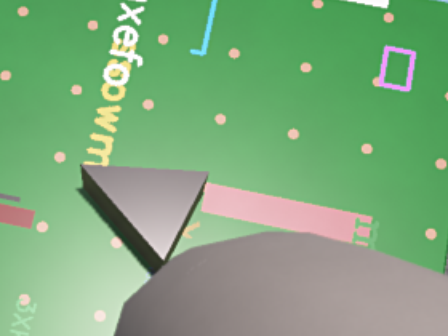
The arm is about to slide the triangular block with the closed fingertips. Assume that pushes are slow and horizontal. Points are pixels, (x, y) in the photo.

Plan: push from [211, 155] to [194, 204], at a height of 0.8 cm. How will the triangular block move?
It slides, and turns clockwise by about 30° (seen from above).

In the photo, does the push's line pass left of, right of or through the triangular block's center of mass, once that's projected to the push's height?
Right of it

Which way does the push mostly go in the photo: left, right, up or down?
down
